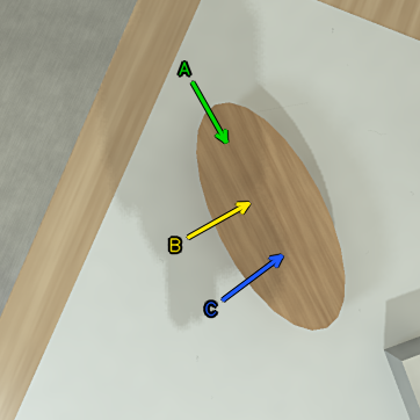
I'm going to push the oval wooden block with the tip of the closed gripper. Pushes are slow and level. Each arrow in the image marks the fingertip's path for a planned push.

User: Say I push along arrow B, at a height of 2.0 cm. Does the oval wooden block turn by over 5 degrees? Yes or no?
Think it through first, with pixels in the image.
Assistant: The push goes from [188, 237] to [248, 203].
In the image, it goes mostly right.
The center of mass is at [268, 216].
The push's line passes above the center of mass.
Pushing right, above the center of mass, turns it clockwise.
Answer: Yes
